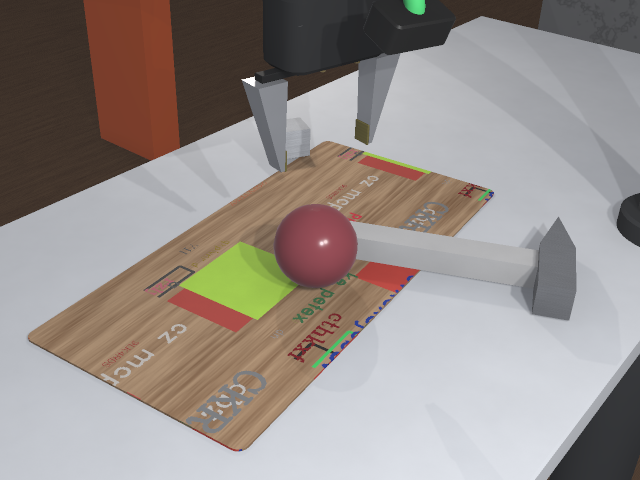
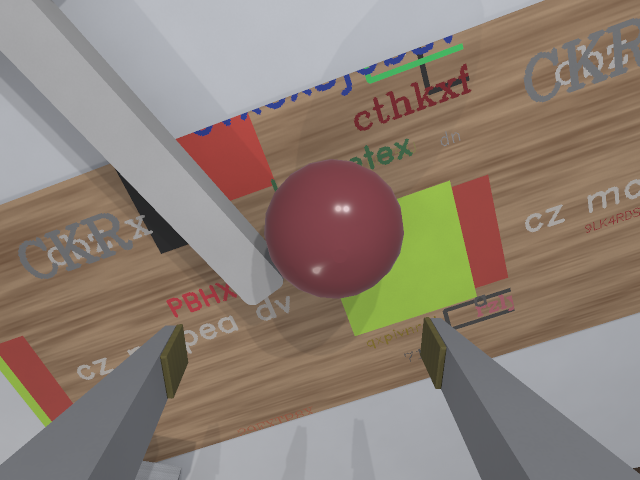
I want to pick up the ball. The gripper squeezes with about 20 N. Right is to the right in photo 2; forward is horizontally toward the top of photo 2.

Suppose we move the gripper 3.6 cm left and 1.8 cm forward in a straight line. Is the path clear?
Yes
